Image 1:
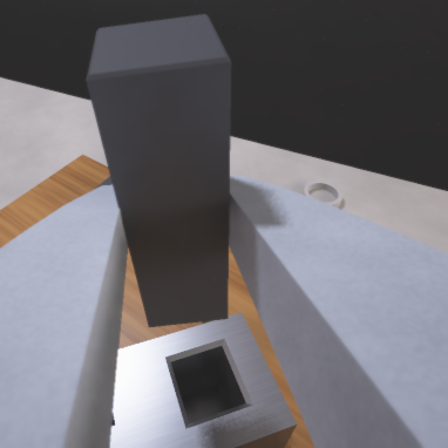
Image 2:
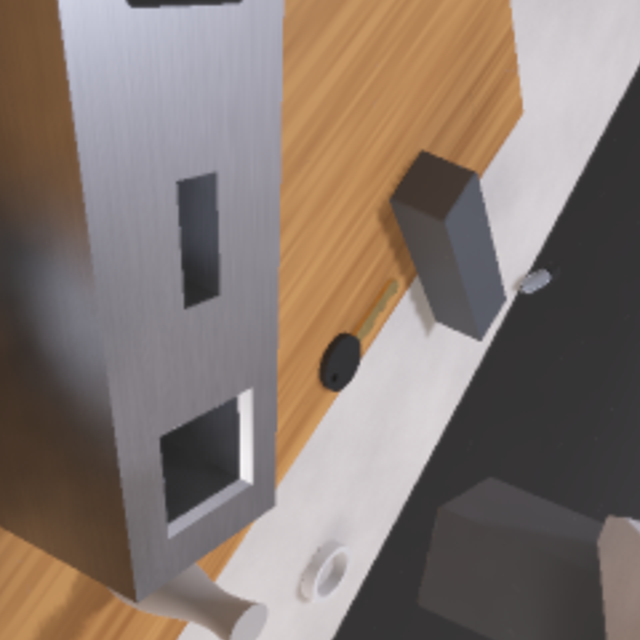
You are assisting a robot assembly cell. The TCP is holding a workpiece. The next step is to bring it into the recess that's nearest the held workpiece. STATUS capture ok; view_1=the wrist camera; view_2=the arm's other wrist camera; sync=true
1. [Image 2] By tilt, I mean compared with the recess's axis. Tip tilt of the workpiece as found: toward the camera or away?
As found, the tip is tilted 2° away from the camera.
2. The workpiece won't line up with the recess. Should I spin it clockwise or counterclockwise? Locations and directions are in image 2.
Spin it 13° counterclockwise.
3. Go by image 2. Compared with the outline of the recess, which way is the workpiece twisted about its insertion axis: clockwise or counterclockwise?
It's twisted clockwise.
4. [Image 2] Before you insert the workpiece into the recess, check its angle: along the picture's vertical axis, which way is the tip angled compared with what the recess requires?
Down
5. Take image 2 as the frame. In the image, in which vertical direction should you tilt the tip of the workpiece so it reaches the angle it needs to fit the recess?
Up
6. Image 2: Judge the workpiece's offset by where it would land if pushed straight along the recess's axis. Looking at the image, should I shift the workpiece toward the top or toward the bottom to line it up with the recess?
Shift it toward the bottom of the image.
